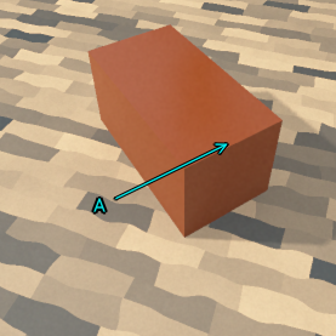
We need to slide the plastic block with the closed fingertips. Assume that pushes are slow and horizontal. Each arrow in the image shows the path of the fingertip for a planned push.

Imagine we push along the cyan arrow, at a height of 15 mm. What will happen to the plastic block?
It slides, and turns counterclockwise by about 55° (seen from above).
